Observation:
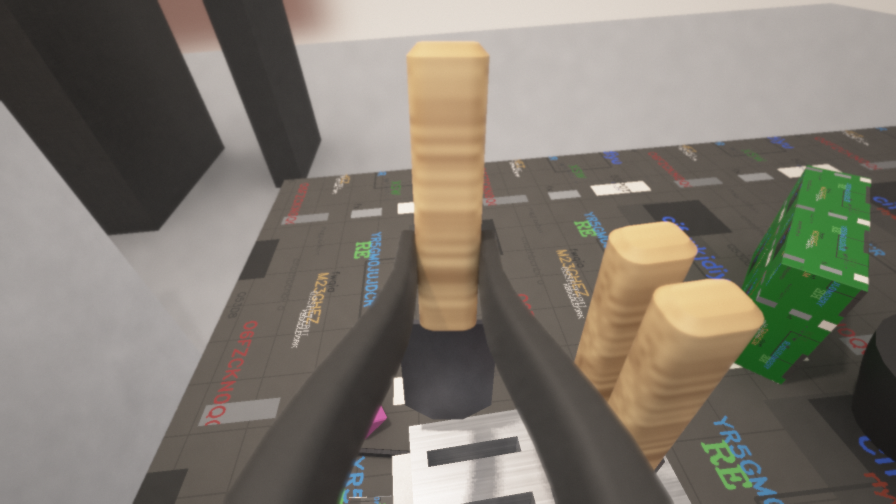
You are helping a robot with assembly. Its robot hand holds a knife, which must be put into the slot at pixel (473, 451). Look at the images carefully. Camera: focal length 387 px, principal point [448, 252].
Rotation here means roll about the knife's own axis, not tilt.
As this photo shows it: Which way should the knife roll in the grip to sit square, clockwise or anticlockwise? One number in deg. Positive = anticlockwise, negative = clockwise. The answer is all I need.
0.0
